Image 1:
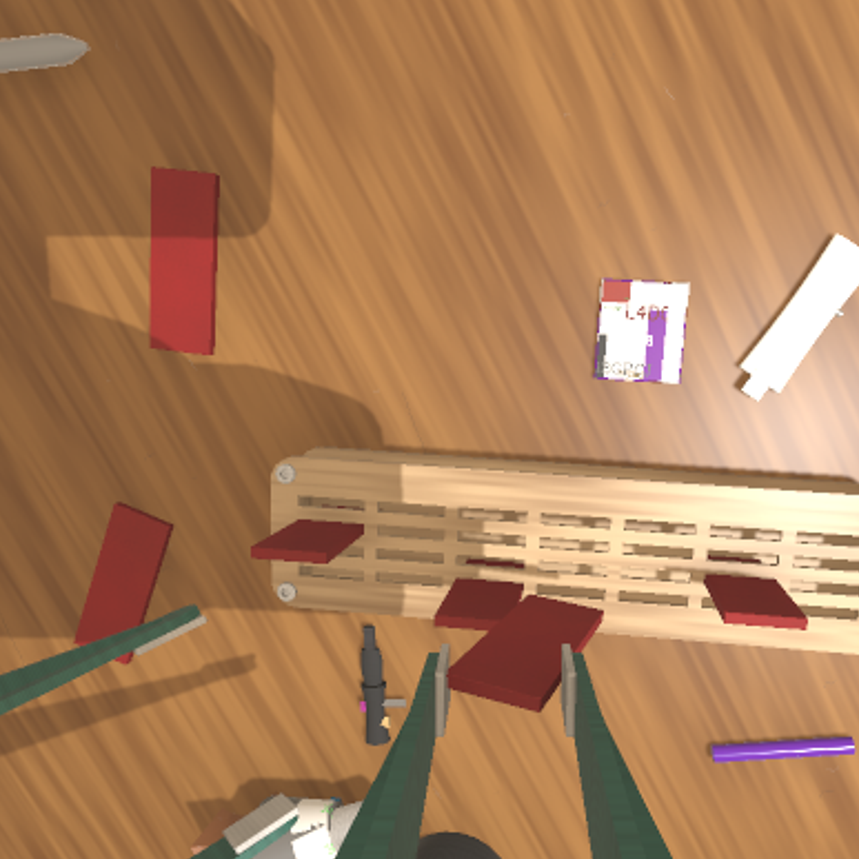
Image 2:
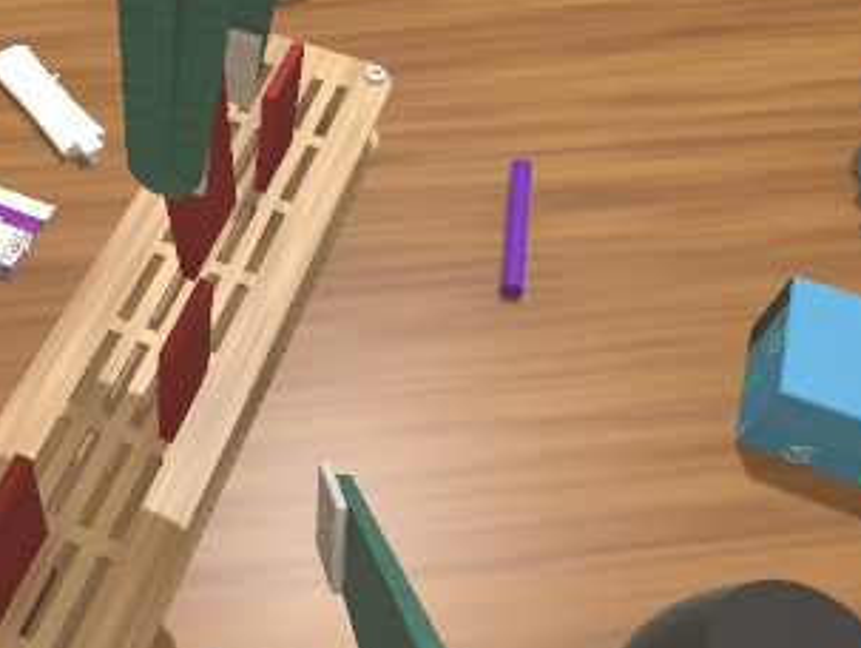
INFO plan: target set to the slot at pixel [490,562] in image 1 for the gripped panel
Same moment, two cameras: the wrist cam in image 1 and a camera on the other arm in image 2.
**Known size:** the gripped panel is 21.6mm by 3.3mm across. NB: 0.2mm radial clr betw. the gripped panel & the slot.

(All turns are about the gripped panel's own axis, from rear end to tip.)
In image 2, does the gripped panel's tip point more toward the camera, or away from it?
Away
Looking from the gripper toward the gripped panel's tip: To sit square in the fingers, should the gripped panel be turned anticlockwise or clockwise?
Anticlockwise
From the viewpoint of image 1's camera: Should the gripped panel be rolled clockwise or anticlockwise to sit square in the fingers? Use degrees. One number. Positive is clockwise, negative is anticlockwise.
-6
